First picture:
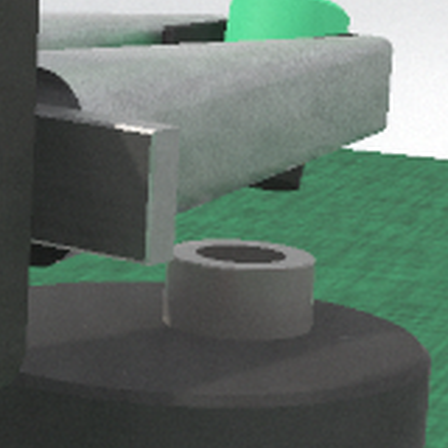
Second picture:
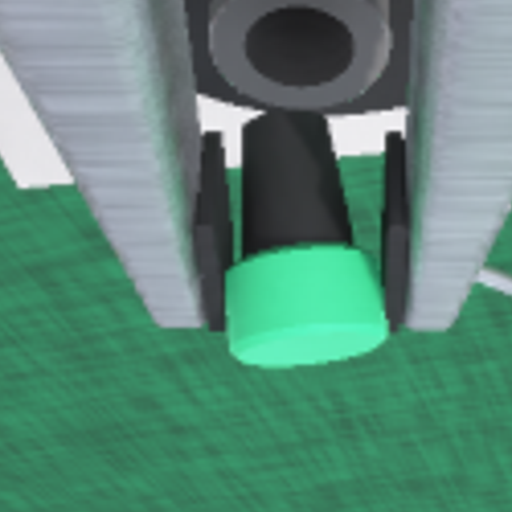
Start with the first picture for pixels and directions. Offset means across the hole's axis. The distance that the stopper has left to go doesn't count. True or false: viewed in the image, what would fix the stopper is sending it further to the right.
False
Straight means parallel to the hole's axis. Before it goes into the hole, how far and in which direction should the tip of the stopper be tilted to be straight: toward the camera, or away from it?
21° away from the camera
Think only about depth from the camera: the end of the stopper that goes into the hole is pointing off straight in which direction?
Toward the camera
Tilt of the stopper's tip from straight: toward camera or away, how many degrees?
Toward, 21°
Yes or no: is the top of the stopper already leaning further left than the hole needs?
no
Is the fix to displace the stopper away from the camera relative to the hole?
No
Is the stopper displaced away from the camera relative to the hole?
Yes
